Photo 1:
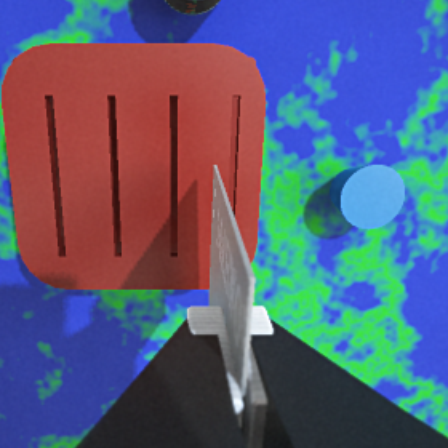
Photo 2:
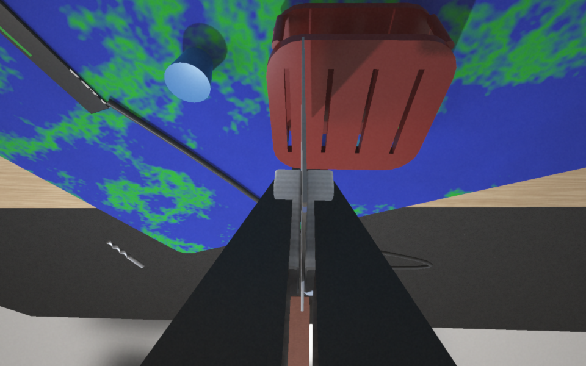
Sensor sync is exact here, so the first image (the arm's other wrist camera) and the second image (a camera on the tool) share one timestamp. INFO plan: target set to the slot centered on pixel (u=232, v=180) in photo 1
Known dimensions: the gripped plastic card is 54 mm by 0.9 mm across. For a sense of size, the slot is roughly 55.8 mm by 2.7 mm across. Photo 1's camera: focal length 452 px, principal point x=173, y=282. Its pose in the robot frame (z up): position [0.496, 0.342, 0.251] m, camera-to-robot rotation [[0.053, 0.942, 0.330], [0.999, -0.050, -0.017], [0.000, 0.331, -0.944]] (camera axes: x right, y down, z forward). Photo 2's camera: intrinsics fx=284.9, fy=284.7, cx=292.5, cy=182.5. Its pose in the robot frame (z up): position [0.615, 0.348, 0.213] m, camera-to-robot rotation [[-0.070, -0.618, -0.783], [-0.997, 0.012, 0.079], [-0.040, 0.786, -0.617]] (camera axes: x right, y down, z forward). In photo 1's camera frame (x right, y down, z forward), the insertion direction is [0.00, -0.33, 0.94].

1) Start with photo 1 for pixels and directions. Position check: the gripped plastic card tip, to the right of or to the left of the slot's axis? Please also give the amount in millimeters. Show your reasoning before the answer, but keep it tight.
Leading end at x=212, y=244, slot at x=232, y=180
Gap along the axis ≈ 12.0 mm
Pushed straight in, it lands at x=209, y=236
Its miss has a component of 21.5 px left
Scale that way ≈ 2.77 px/mm
Offset = 21.5 / 2.77 = 7.8 mm
Answer: left, 7.8 mm

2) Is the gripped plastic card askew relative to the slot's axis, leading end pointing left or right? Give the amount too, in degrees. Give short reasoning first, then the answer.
Leading end at x=212, y=244
30 mm back along its center line: x=218, y=281
If it were straight, that would be at x=220, y=271
The difference has a component of 2.2 px left
At about 3.55 px/mm, that's 2.2 / 3.55 = 0.6 mm
Its rear end leans asin(0.6 / 30) = 1° that way, so its leading end points right
Answer: right, 1 degree

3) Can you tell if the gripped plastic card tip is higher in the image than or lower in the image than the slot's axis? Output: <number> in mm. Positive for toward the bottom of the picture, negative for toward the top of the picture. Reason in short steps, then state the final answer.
Leading end at x=212, y=244, slot at x=232, y=180
Gap along the axis ≈ 12.0 mm
Pushed straight in, it lands at x=209, y=236
Its miss has a component of 55.2 px toward the bottom of the picture
Scale that way ≈ 2.77 px/mm
Offset = 55.2 / 2.77 = 19.9 mm
Answer: 19.9

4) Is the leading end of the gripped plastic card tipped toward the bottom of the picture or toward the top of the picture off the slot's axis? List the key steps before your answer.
Leading end at x=212, y=244
30 mm back along its center line: x=218, y=281
If it were straight, that would be at x=220, y=271
The difference has a component of 10.6 px toward the bottom of the picture
At about 3.37 px/mm, that's 10.6 / 3.37 = 3.1 mm
Its rear end leans asin(3.1 / 30) = 6° that way, so its leading end points toward the top of the picture
Answer: up

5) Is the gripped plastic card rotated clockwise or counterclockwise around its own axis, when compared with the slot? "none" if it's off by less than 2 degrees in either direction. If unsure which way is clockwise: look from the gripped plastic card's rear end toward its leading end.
none
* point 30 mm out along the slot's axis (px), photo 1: x=245, y=193
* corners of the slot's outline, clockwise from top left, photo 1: x=232, y=95, x=240, y=95, x=233, y=256, x=226, y=256
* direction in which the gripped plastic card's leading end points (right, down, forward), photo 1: [0.02, -0.43, 0.90]
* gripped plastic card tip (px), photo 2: x=302, y=98
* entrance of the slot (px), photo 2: x=288, y=116
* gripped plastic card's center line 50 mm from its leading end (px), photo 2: x=302, y=173
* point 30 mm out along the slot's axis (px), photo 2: x=285, y=156
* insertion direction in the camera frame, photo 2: [0.04, -0.79, 0.62]
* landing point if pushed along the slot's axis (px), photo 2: x=302, y=83

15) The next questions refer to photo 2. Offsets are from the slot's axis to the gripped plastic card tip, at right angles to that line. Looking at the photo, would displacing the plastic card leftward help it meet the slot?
Yes

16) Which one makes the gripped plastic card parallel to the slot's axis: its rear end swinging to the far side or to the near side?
far side

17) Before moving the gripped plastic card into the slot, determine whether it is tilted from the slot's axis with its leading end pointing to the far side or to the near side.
far side
